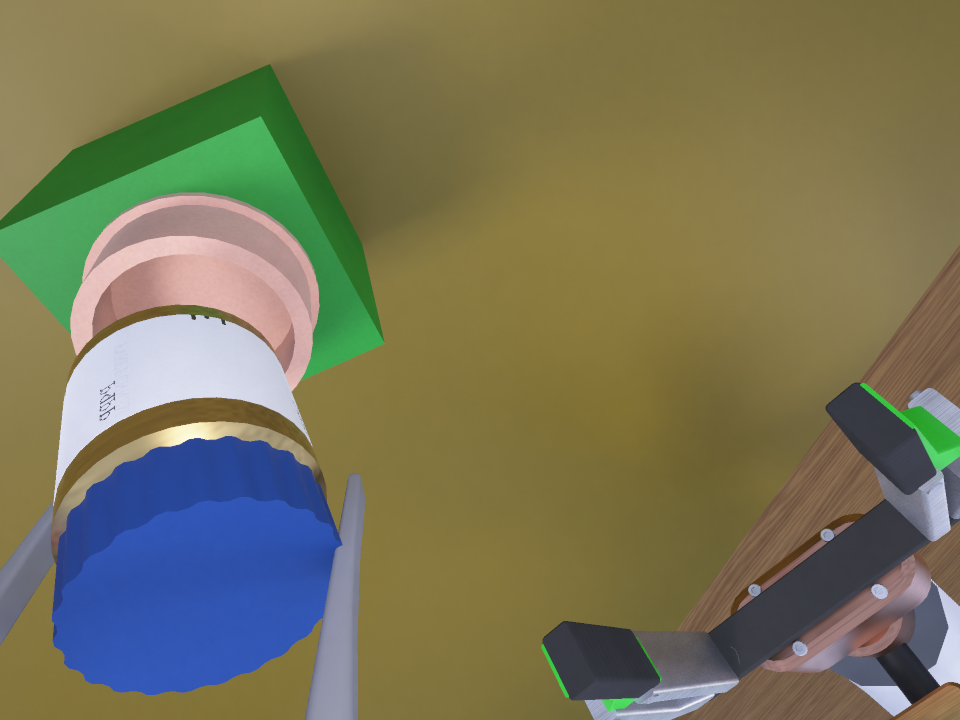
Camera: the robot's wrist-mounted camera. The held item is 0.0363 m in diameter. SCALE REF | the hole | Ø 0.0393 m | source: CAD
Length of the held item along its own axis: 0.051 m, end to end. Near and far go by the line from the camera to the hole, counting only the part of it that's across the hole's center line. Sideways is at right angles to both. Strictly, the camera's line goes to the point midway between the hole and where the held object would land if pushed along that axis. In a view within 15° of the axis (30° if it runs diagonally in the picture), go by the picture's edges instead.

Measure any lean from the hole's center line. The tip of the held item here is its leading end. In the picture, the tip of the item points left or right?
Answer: left

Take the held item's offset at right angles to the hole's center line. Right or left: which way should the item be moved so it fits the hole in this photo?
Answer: right

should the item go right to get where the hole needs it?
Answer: yes

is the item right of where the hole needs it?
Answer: no
